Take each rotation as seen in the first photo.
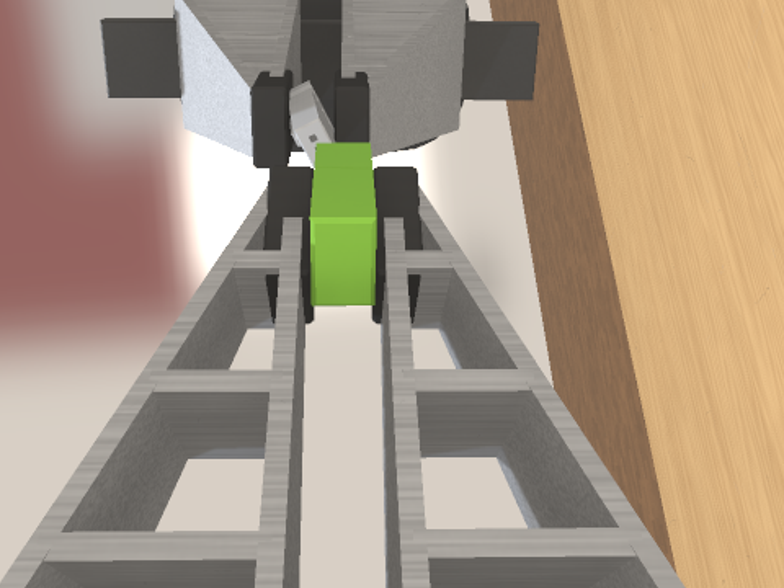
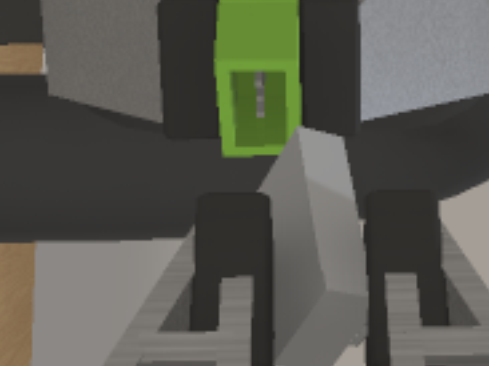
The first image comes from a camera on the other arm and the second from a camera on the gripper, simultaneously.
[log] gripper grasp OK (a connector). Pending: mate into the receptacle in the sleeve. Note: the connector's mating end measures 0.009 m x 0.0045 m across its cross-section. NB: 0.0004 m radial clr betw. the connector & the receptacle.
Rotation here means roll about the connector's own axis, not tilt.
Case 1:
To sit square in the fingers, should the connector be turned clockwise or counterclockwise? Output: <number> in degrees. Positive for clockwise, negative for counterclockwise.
26
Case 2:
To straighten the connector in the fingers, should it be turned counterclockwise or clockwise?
clockwise
